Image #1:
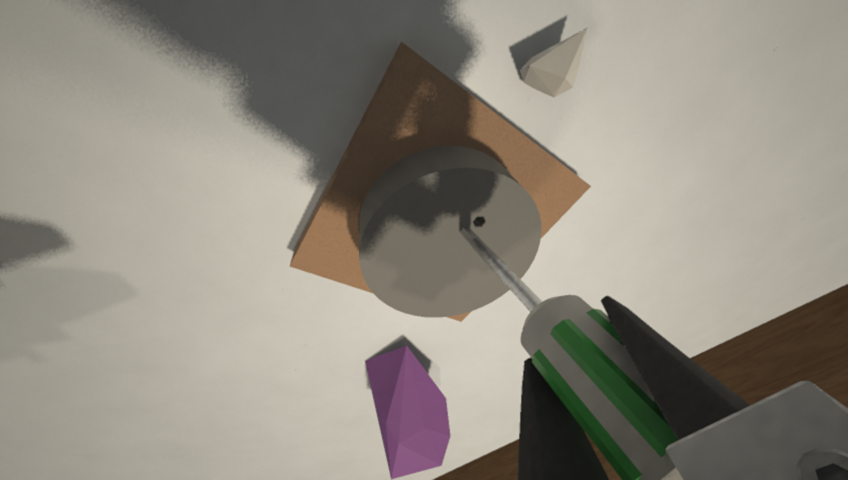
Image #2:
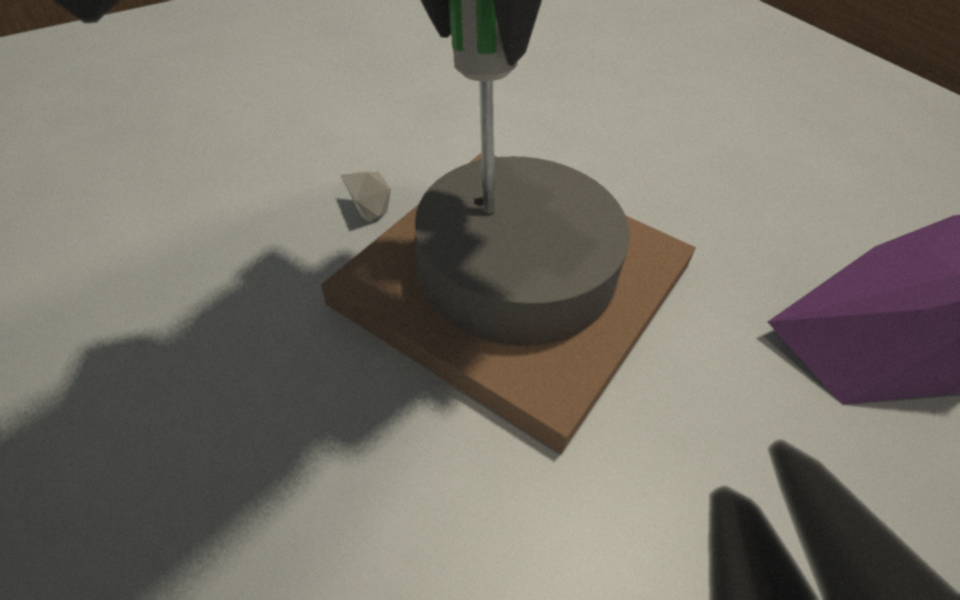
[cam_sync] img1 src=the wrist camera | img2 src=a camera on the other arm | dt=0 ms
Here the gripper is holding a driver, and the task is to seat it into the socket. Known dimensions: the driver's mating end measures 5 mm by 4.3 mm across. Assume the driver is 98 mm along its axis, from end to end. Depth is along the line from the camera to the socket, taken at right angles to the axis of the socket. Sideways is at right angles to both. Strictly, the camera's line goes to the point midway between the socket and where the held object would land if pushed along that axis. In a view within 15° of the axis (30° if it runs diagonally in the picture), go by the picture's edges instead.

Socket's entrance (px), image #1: (479, 221)
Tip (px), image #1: (465, 231)
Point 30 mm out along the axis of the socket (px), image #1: (505, 267)
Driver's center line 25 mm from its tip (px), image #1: (495, 262)
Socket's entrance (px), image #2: (479, 201)
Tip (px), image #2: (489, 211)
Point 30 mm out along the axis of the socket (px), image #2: (483, 138)
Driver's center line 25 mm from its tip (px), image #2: (487, 152)
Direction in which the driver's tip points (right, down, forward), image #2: [0.03, 0.77, 0.63]
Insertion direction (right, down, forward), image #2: [-0.04, 0.65, 0.76]
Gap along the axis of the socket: 0.001 m
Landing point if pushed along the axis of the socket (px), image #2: (489, 212)
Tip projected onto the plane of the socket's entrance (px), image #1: (464, 230)
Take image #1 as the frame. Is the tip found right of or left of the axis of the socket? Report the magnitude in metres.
0.007 m left
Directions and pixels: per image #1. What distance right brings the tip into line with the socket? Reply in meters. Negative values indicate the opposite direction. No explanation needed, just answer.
0.007
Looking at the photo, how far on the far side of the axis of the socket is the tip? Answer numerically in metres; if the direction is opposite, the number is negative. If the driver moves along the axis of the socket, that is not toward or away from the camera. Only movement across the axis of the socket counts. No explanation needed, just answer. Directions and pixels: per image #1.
0.000
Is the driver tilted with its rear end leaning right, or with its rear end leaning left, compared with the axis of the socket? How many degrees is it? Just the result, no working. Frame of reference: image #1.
11° right
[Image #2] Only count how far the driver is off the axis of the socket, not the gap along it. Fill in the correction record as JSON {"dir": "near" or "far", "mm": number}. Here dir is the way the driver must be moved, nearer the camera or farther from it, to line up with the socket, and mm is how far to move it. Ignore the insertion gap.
{"dir": "far", "mm": 6}
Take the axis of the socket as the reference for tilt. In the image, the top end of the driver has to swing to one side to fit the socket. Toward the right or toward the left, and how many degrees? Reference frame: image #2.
Toward the right, 4°
